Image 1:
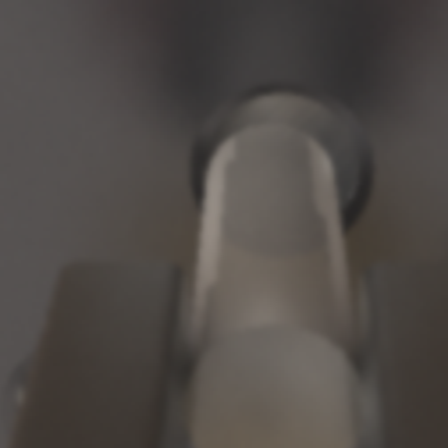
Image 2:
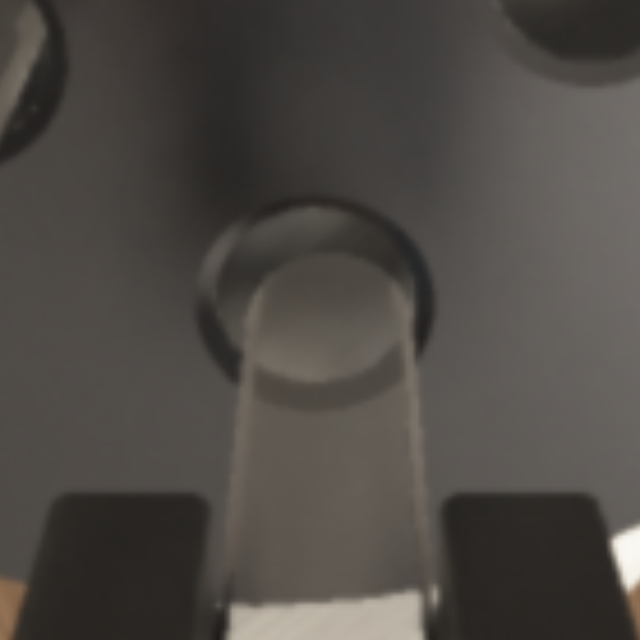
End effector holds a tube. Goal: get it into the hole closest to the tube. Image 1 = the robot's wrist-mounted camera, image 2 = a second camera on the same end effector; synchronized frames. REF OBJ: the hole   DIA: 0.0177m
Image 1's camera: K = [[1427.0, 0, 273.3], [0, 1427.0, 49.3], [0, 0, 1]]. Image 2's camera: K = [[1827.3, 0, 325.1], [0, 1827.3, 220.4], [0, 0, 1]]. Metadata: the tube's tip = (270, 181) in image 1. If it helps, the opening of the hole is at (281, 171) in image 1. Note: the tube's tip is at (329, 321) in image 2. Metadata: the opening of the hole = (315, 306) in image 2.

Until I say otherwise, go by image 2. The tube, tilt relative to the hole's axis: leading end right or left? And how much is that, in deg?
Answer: 0 degrees
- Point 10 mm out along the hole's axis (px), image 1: (282, 204)
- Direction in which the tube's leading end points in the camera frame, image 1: [-0.01, -0.26, 0.96]
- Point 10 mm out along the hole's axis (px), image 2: (314, 360)
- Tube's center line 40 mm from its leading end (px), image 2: (326, 596)
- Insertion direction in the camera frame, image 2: [0.00, -0.40, 0.92]
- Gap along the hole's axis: 2.9 mm
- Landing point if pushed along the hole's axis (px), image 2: (329, 306)
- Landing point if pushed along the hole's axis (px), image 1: (270, 171)
